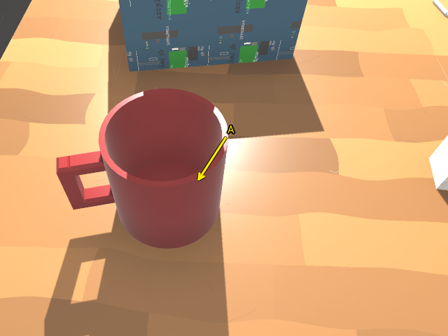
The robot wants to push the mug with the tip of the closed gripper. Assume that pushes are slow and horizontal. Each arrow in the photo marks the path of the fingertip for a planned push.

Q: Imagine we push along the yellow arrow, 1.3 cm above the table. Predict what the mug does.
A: It slides, and turns clockwise by about 20° (seen from above).
